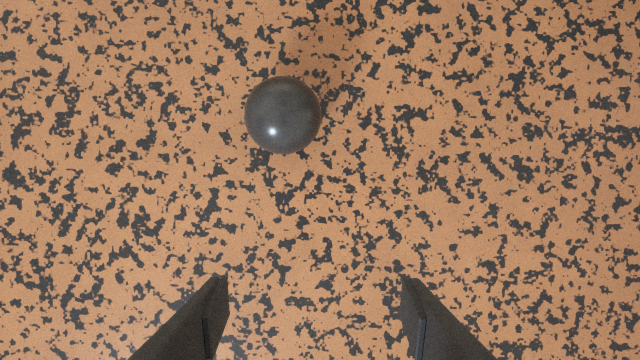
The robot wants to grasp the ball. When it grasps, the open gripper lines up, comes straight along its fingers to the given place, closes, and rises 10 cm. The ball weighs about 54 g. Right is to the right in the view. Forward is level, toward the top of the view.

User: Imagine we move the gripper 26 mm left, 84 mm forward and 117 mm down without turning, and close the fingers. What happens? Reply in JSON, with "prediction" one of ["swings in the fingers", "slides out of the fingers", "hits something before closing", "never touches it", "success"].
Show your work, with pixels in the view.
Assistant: Open fingertips: (232, 117) and (322, 118)
Their height above the table: 35 mm
Way in: clear.
The fingers overlap it by 20 mm from their tips.
Width at the pads: 52 mm
Once gripped, the pads press on it about 10° from head-on.
Weight: about 54 g
Center of mass: (283, 115)
The pads can hold that.
Answer: {"prediction": "success"}
